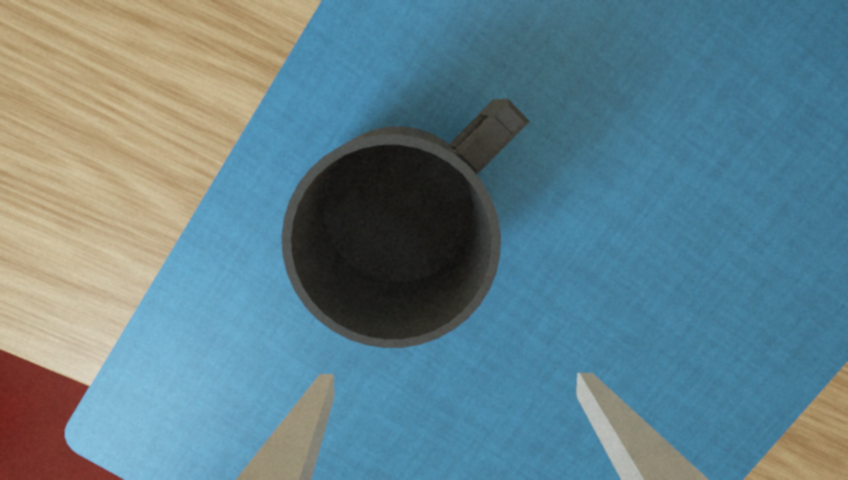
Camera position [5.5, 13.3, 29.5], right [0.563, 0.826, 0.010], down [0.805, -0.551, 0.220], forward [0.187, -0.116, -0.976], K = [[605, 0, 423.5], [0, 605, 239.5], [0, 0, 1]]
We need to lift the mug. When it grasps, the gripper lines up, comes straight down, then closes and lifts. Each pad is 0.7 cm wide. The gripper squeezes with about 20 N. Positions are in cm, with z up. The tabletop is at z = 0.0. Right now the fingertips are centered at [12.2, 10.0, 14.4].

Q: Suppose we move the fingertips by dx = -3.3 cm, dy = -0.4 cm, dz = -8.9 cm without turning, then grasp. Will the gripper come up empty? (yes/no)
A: yes

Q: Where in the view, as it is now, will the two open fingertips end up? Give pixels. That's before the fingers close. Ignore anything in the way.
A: [307, 229] and [469, 228]
